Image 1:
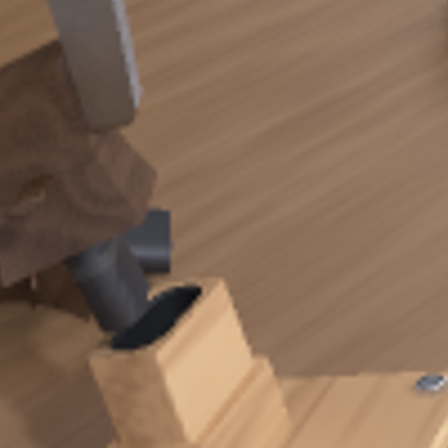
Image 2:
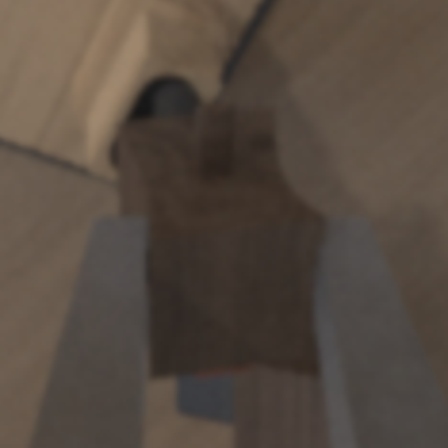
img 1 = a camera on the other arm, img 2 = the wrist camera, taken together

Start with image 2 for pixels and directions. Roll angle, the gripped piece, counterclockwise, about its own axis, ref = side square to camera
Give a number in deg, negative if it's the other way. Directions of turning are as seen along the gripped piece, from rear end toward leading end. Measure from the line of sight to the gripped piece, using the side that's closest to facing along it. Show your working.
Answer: Across its leading end, its midline runs from [154, 129] to [196, 124]
Square to the camera, that would run from [155, 134] to [196, 120]
So it's rolled about 16° clockwise
Final answer: -16

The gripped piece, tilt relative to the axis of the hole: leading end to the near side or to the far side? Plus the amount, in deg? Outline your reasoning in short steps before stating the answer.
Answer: If it were straight, the gripped piece would be seen about 32° from end-on
It's seen about 37° from end-on
Its rear end leans 37 - 32 = 5° to the far side, so its leading end points to the near side
Final answer: near side, 5 degrees

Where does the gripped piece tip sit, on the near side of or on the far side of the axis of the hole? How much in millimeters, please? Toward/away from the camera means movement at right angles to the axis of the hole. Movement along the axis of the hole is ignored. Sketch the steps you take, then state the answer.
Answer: Image 2: leading end at [175, 127], hole at [153, 128]
Image 1: leading end at [127, 310], hole at [156, 317]
Let g be the gap along the axis, d the offset away from image 2's camera, and s the offset to the right in image 2
s ≈ 3.0 mm
In image 2 it looks 0.1 mm out along the axis: 0.53 g + 0.84 d - 0.01 s = 0.1
In image 1 it looks 2.2 mm out along the axis: 0.93 g + 0.38 d + 0.05 s = 2.2
Solving: g = 2.9 mm, d = -1.7 mm
Final answer: near side, 1.7 mm

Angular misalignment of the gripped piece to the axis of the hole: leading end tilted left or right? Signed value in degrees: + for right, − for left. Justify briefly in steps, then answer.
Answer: Leading end at [175, 127]
30 mm back along its center line: [227, 276]
If it were straight, that would be at [192, 267]
The difference has a component of 34.1 px right
At about 8.74 px/mm, that's 34.1 / 8.74 = 3.9 mm
Its rear end leans asin(3.9 / 30) = 7° that way, so its leading end points left
Final answer: -7

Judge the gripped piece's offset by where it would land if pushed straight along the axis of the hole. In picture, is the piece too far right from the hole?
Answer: Yes

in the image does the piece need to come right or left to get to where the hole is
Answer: left

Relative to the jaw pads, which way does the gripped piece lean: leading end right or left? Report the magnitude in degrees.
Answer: left, 11 degrees

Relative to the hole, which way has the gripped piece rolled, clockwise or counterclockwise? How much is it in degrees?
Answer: counterclockwise, 25 degrees

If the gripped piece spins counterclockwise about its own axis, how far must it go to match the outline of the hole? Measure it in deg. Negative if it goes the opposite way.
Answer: -25
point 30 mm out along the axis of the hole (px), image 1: [76, 110]
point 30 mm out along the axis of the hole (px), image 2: [165, 265]
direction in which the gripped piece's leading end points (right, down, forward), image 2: [-0.21, -0.58, 0.79]
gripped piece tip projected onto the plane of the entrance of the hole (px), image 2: [174, 115]
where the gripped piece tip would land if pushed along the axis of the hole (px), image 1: [134, 329]

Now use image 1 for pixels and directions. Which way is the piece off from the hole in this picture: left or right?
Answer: left

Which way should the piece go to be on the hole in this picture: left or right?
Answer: right
